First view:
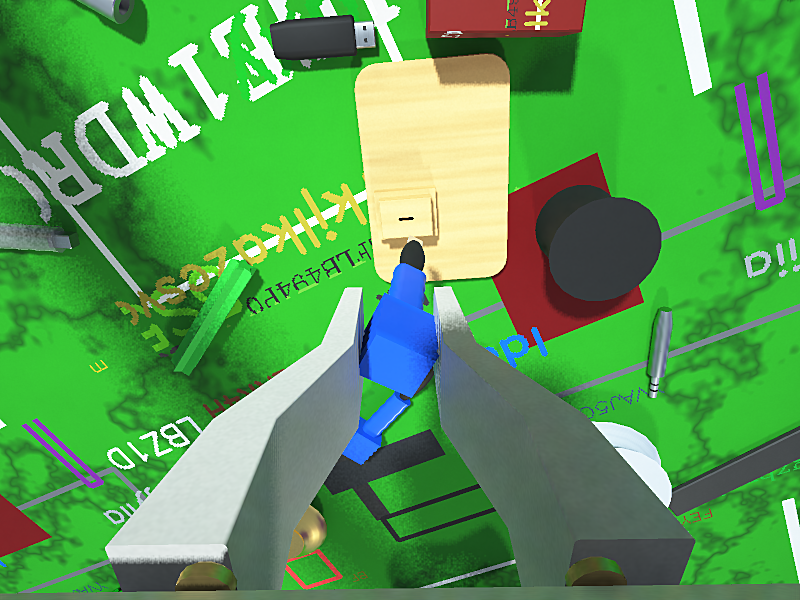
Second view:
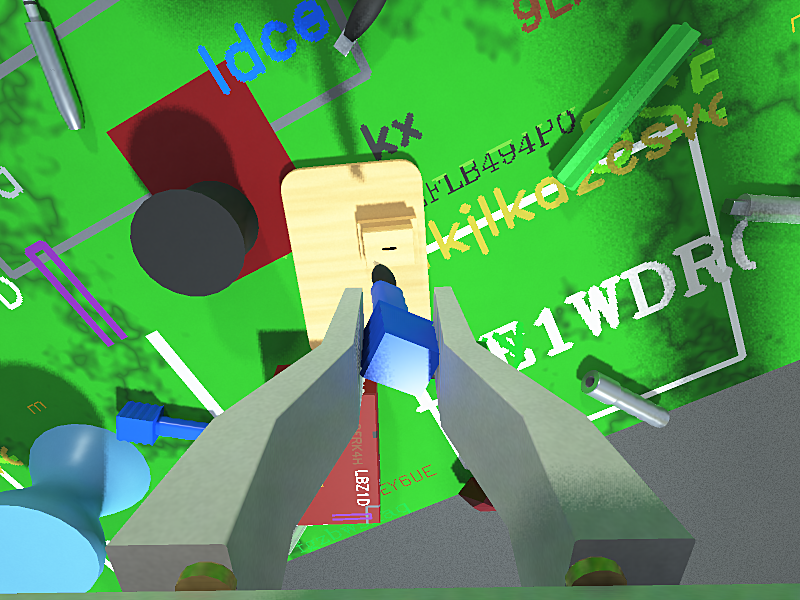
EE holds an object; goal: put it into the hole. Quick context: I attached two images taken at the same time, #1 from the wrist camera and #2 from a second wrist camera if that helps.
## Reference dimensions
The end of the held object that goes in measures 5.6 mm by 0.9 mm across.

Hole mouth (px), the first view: [406, 218]
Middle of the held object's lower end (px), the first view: [415, 239]
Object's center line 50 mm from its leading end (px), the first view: [403, 312]
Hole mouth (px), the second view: [389, 248]
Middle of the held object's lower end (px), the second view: [380, 264]
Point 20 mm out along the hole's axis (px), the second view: [390, 266]
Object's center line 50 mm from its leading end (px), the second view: [393, 321]
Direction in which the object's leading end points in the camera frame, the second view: [-0.11, -0.36, 0.93]
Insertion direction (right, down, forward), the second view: [-0.03, -0.41, 0.91]
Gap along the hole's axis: 20.7 mm
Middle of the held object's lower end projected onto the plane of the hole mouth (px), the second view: [380, 246]
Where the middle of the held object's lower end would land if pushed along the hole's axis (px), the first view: [415, 221]
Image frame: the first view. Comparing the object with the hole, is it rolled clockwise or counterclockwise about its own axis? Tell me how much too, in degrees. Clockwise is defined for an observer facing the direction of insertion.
Clockwise, 31°
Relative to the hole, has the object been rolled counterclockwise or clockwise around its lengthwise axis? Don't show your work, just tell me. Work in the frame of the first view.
Clockwise
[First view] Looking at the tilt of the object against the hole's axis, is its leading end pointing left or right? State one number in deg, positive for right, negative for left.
4
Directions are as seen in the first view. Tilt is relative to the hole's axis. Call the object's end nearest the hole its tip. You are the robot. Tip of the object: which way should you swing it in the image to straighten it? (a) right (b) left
b
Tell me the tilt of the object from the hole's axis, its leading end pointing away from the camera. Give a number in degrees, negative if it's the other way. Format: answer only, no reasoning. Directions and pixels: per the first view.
-3
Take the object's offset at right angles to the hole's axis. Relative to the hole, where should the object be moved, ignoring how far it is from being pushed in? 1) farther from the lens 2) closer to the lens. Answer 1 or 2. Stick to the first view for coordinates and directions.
2
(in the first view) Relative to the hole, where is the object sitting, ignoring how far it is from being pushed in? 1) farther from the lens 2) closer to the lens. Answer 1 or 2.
1
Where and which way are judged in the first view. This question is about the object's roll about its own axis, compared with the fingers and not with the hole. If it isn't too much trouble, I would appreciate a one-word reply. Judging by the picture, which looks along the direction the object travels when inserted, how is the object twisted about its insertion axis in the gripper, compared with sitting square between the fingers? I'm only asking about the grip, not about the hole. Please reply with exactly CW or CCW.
CW
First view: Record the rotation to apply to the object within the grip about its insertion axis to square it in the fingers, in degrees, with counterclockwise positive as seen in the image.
+26°
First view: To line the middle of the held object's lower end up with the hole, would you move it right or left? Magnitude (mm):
Left, 3.5 mm
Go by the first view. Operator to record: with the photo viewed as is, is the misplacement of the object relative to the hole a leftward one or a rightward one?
Rightward
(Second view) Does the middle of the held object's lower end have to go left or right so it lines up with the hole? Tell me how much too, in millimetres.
Right, 3.5 mm
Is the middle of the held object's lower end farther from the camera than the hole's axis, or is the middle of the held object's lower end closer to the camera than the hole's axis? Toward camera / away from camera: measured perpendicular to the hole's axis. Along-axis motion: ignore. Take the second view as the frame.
Closer
